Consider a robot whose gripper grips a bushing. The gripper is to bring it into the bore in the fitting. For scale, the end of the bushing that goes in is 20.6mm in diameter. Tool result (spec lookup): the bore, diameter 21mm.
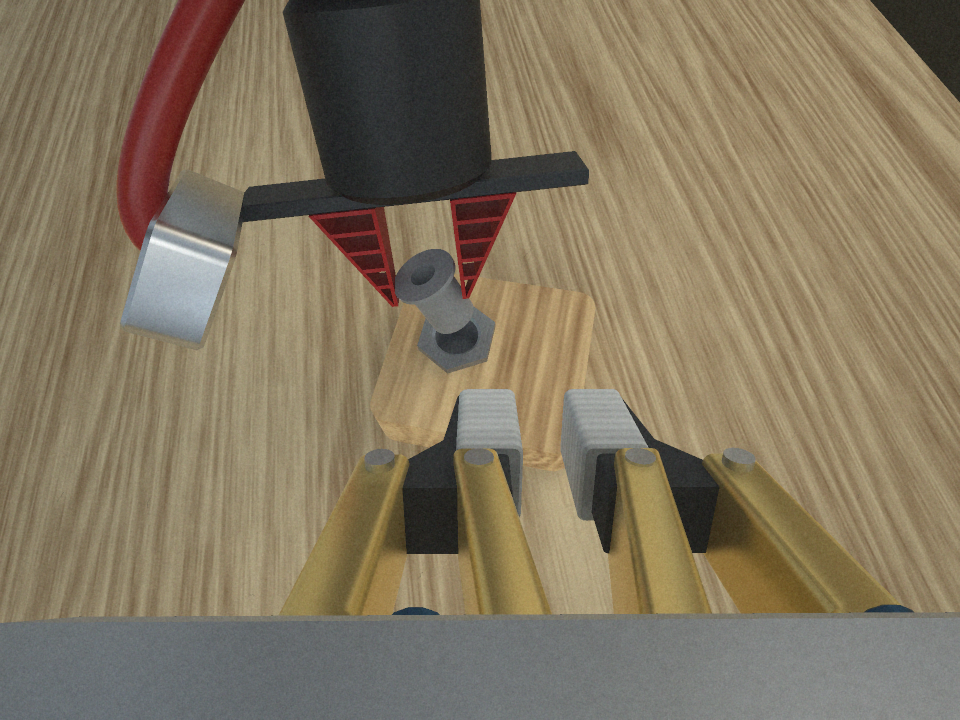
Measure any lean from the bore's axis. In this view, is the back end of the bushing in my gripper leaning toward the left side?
Yes

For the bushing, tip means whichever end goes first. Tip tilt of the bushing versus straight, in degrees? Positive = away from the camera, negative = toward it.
-10°

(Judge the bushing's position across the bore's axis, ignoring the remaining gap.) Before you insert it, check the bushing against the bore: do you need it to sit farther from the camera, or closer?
Farther

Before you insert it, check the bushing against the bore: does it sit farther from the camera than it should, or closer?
Closer
